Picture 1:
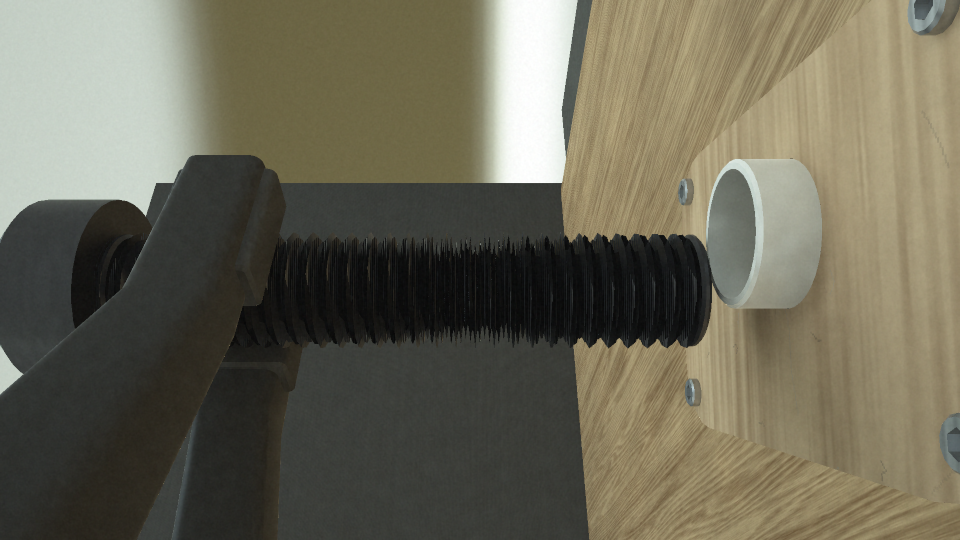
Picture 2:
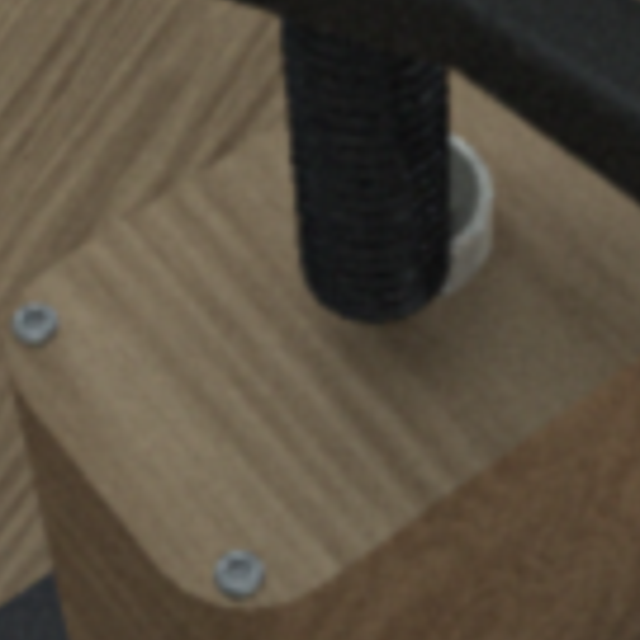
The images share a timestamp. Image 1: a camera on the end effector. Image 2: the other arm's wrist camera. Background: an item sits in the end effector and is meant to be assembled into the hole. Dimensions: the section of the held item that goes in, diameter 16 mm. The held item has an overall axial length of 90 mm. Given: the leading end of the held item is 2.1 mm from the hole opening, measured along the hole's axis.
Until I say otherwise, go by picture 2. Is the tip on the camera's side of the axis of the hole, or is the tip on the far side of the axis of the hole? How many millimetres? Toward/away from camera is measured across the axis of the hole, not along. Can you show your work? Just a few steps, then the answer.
Picture 2: tip at [375, 262], hole at [402, 191]
Picture 1: tip at [694, 290], hole at [729, 234]
Let g be the gap along the axis, d the offset away from picture 2's camera, and s the offset to the right in picture 2
s ≈ -3.1 mm
In picture 2 it looks -7.1 mm out along the axis: 0.58 g + 0.81 d + 0.01 s = -7.1
In picture 1 it looks 4.4 mm out along the axis: 0.94 g - 0.15 d - 0.31 s = 4.4
Solving: g = 2.0 mm, d = -10.2 mm
=> camera's side, 10.2 mm

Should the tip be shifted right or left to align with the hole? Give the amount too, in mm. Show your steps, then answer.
Tip at [375, 262], hole at [402, 191]
Gap along the axis ≈ 2.1 mm
Pushed straight in, it lands at [376, 273]
Its miss has a component of 29.6 px left
Scale that way ≈ 9.68 px/mm
Offset = 29.6 / 9.68 = 3.1 mm
=> right, 3.1 mm
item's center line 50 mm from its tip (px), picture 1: [330, 290]
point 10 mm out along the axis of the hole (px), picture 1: [650, 234]
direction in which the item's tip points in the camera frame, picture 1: [1.00, 0.00, 0.00]
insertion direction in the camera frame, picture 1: [1.00, 0.00, 0.00]
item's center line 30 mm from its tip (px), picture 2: [366, 81]
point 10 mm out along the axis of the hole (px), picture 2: [400, 134]
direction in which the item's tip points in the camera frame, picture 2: [0.04, 0.70, 0.71]
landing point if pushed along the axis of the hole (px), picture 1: [709, 290]

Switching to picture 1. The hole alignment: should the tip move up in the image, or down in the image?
up
